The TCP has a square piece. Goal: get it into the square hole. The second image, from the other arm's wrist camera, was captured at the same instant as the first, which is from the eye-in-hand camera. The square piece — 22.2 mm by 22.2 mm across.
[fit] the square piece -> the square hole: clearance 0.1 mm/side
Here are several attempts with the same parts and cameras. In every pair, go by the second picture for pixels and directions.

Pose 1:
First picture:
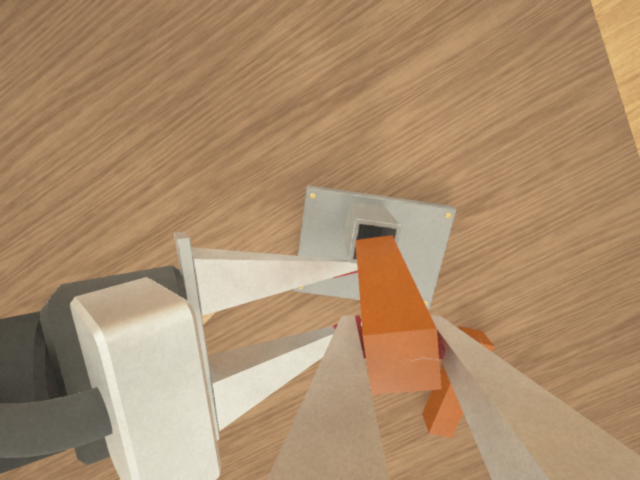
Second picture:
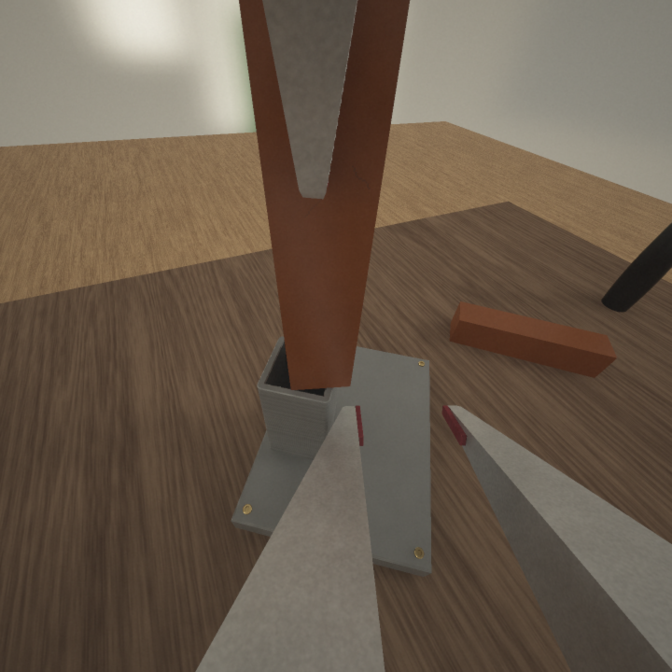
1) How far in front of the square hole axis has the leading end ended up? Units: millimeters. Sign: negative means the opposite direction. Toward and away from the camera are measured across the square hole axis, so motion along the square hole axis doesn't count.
-0.2
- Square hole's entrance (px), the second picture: (302, 366)

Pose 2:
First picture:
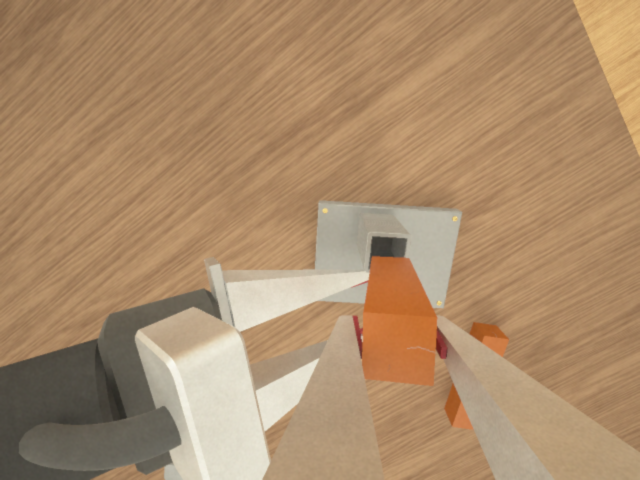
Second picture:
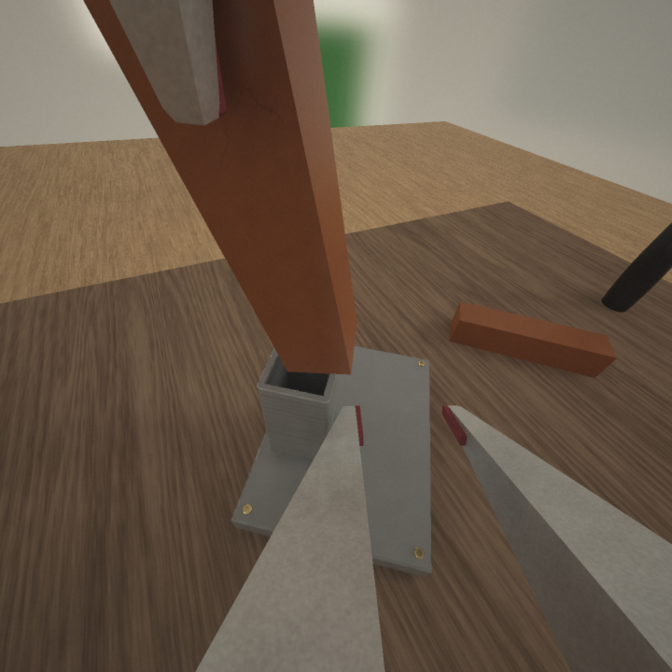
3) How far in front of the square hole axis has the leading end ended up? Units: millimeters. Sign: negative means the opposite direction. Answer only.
2.4
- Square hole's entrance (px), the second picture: (302, 366)

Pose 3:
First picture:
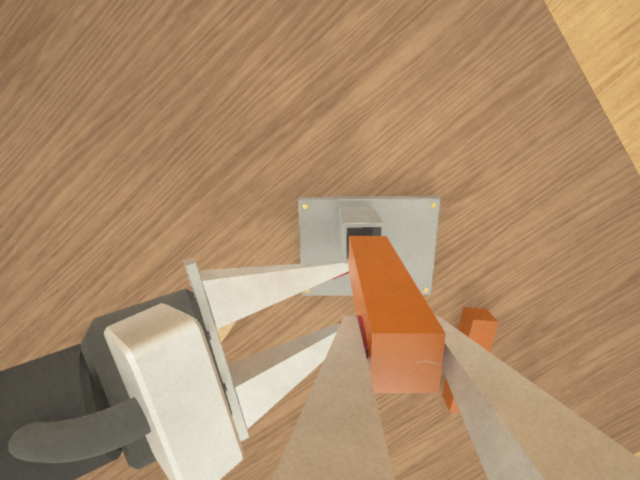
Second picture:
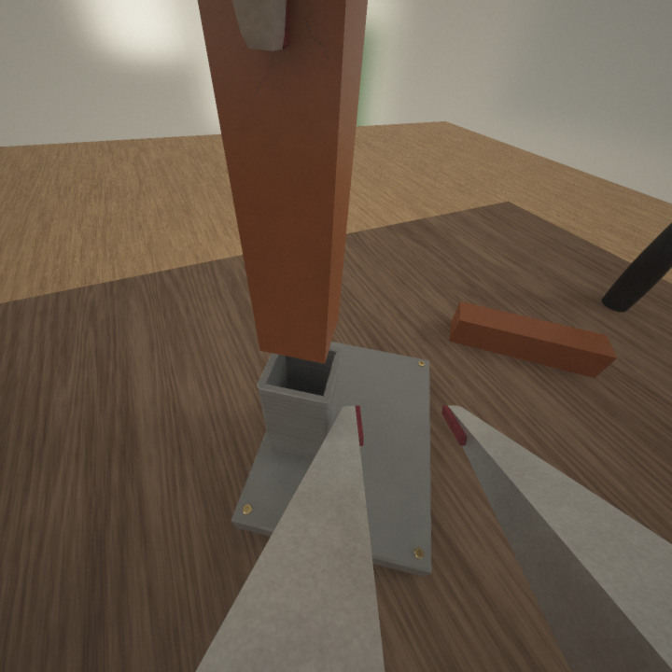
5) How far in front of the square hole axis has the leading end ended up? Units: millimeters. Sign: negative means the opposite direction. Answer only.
0.0
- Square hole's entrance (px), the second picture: (302, 366)

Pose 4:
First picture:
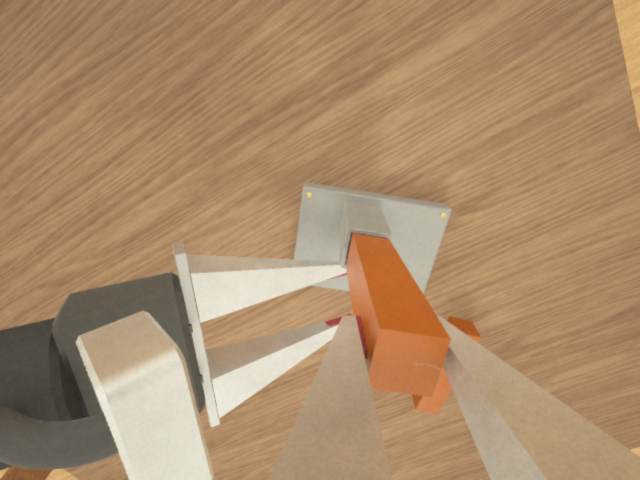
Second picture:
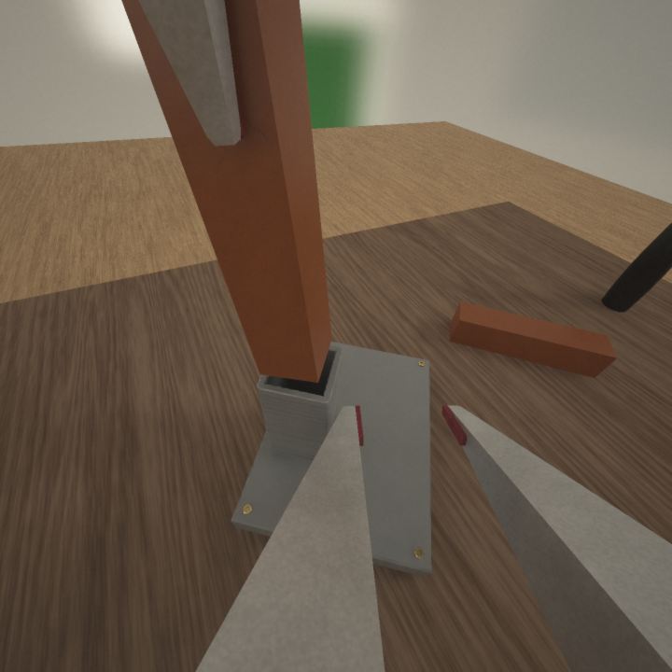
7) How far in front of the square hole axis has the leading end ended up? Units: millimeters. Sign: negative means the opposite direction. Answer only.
-0.7
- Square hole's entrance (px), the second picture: (302, 366)

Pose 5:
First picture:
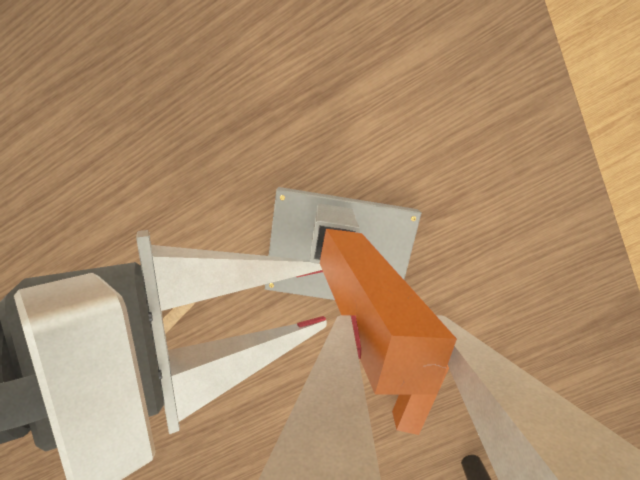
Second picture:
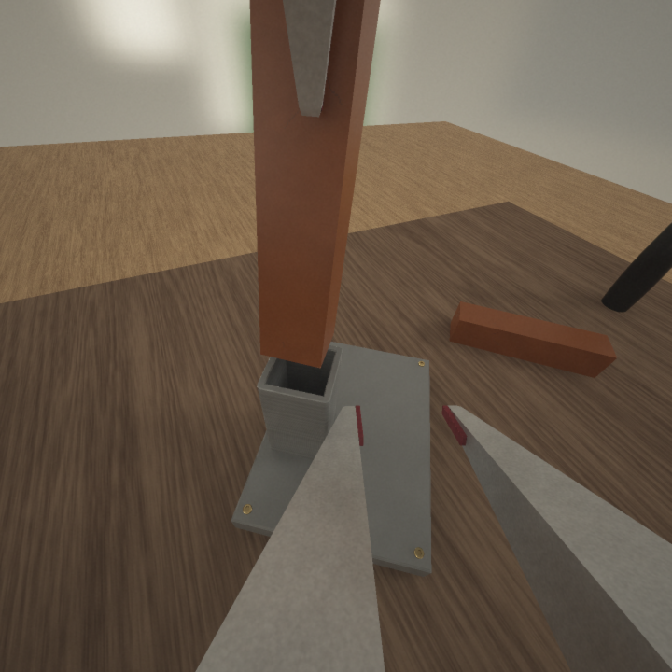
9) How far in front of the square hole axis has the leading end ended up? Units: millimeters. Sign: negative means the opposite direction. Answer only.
-3.6
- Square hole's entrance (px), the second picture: (302, 366)
